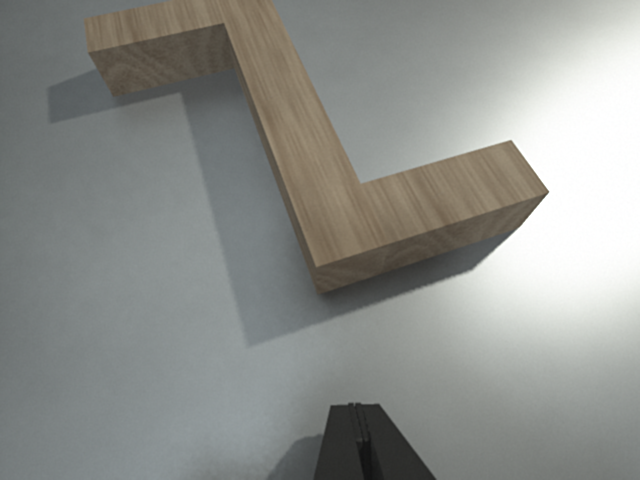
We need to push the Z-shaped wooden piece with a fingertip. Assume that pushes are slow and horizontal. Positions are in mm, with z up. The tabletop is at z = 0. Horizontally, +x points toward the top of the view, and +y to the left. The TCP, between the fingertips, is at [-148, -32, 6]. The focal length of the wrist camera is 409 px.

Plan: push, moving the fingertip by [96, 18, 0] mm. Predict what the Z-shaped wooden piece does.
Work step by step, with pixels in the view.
The push goes from [355, 428] to [302, 176].
In the view, it goes mostly up.
The center of mass is at [286, 115]. Projected to the push's height, it's at [287, 125].
The push's line passes through the center of mass.
Pushing up, through the center of mass, slides it with almost no turn.
Answer: It slides along with almost no turn.
